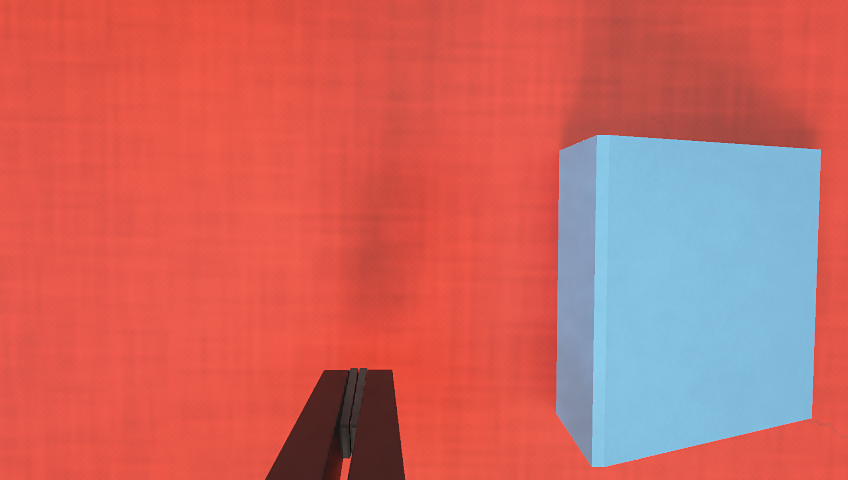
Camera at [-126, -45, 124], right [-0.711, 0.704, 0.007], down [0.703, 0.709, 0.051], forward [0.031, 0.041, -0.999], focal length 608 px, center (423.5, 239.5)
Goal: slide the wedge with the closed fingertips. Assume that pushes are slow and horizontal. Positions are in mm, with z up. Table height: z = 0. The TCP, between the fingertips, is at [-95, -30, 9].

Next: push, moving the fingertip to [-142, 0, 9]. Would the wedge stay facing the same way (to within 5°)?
No.

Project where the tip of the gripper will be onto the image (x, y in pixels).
[643, 321]

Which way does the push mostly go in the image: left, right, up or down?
right

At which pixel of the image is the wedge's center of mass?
[667, 289]

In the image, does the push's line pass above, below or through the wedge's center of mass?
Below it

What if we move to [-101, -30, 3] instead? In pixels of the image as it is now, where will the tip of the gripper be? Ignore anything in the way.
[385, 351]
